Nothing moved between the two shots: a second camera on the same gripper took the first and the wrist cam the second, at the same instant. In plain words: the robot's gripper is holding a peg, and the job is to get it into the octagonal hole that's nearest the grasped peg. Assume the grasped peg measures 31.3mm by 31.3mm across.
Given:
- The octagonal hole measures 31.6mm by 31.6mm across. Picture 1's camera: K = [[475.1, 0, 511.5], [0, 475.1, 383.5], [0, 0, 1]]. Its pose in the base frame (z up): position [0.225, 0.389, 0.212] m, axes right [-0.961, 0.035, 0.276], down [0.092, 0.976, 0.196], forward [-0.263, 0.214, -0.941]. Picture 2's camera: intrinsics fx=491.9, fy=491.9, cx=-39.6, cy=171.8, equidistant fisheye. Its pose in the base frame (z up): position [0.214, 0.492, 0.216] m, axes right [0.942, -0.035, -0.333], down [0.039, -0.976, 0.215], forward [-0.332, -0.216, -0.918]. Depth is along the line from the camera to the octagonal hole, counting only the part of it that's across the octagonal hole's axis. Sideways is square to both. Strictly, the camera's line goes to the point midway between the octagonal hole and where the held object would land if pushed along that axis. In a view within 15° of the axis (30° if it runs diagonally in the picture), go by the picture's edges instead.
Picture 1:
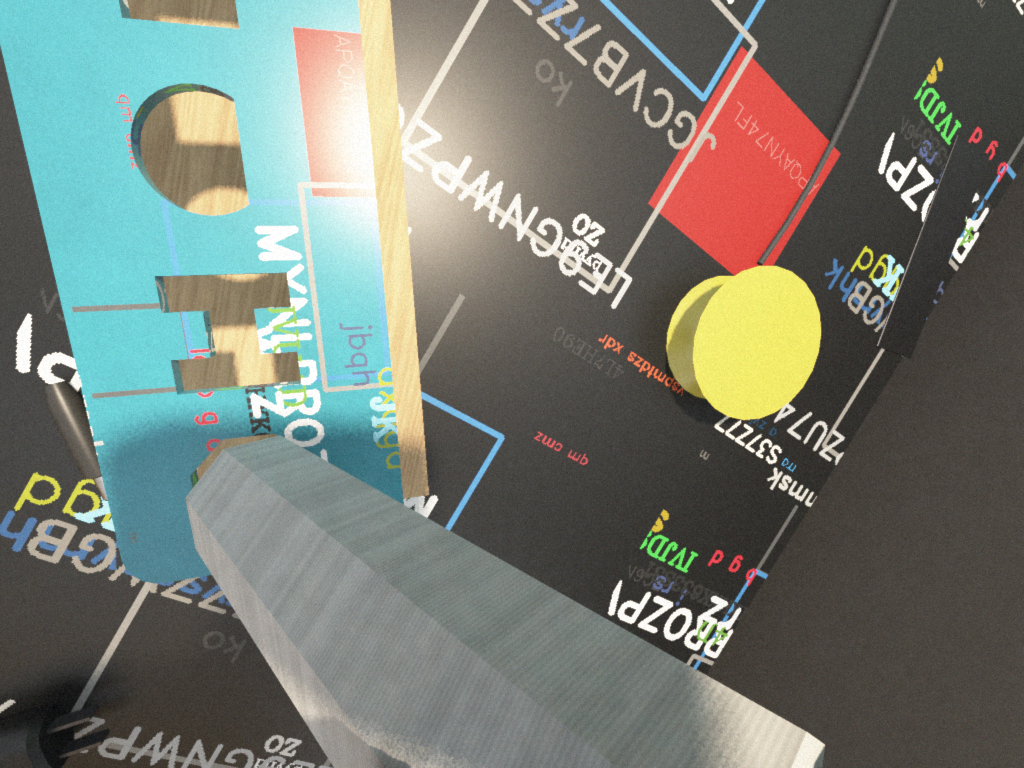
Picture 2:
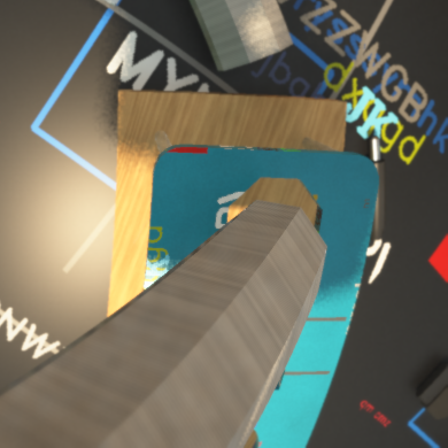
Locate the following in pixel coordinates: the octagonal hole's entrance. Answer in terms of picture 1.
(257, 489)

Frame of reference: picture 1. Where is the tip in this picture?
(262, 500)

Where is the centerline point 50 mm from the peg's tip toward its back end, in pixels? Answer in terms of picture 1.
(355, 583)

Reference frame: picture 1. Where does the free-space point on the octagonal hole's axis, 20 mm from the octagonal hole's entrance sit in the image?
(238, 522)

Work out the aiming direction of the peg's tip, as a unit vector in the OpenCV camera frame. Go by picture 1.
[-0.70, -0.13, 0.70]

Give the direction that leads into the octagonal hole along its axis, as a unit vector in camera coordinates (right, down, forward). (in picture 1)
[-0.28, -0.20, 0.94]

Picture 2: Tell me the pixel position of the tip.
(270, 258)

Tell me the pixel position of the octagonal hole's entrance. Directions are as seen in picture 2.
(274, 229)

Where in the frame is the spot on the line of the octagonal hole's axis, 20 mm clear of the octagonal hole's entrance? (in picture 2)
(292, 253)

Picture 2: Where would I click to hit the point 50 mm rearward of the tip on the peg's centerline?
(209, 339)

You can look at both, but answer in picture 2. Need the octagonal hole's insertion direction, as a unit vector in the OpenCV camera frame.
[0.33, -0.21, 0.92]

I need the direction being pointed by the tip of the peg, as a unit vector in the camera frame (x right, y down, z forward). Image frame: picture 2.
[0.74, -0.17, 0.65]

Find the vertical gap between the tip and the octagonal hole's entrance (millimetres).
16.1 mm

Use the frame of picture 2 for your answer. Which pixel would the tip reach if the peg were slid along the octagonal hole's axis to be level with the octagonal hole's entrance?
(258, 238)

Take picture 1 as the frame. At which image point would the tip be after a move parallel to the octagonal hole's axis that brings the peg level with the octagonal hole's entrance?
(275, 476)

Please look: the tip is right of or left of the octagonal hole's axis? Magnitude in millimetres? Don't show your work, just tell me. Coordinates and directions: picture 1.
right, 2.5 mm

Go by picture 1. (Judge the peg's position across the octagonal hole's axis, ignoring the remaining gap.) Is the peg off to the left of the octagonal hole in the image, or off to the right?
It's off to the right.

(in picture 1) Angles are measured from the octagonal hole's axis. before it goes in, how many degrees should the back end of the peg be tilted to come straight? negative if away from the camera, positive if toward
-16°

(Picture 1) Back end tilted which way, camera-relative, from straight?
Toward the camera.

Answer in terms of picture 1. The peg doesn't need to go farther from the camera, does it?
Yes, it does.

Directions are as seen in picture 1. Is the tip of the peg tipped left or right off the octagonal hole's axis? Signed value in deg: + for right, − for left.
-24

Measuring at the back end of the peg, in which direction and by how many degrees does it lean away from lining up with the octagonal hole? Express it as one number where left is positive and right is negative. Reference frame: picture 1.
-24°
